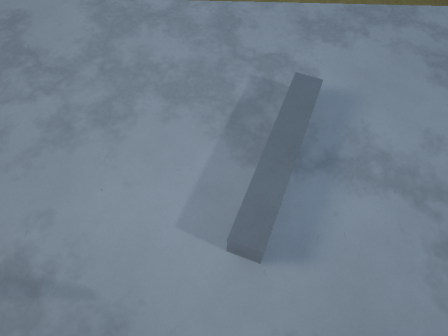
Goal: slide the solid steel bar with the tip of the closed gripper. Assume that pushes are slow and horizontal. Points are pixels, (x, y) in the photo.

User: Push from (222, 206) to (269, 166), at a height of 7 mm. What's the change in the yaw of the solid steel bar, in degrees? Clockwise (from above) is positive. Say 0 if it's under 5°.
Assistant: -14
